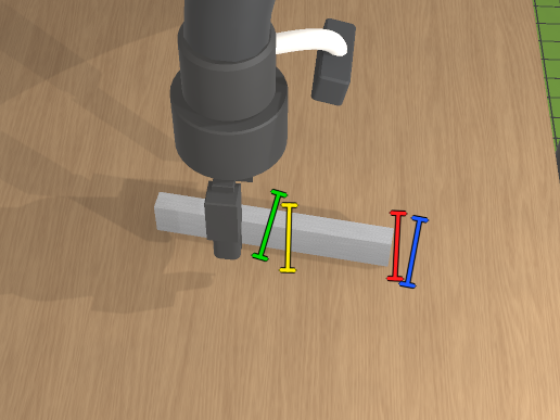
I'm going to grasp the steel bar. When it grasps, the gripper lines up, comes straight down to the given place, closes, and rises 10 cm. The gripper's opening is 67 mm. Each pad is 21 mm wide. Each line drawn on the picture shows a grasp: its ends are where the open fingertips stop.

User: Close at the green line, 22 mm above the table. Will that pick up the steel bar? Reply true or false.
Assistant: true
